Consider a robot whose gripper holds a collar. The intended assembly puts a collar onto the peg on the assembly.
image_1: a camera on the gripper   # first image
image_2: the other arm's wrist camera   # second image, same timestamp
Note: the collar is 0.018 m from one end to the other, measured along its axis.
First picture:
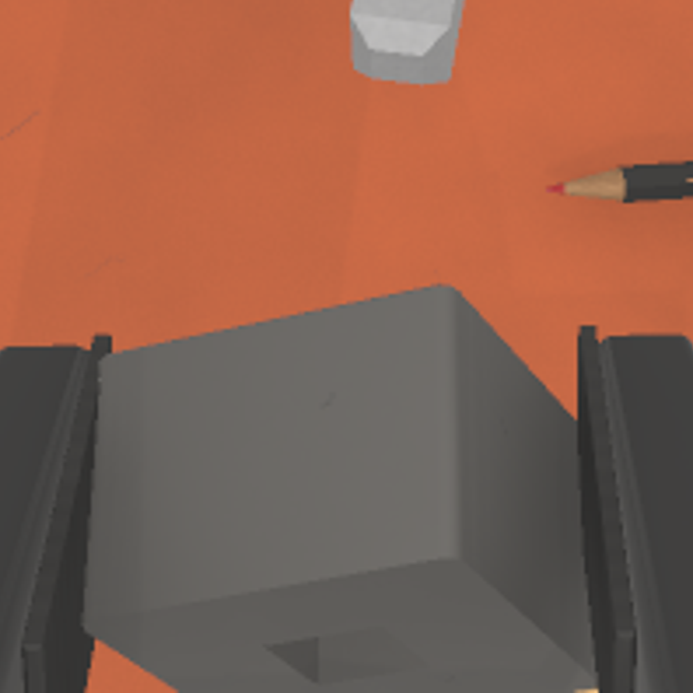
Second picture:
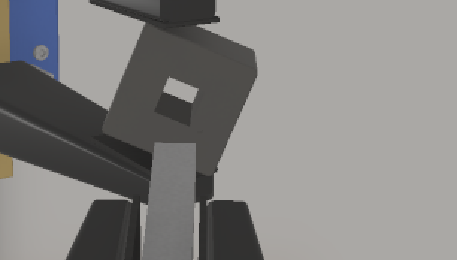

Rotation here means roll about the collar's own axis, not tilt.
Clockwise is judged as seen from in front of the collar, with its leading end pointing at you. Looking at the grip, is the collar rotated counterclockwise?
no
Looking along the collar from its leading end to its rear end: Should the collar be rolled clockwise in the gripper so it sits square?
no
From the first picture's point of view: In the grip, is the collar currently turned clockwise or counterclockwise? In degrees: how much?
22.5° counterclockwise
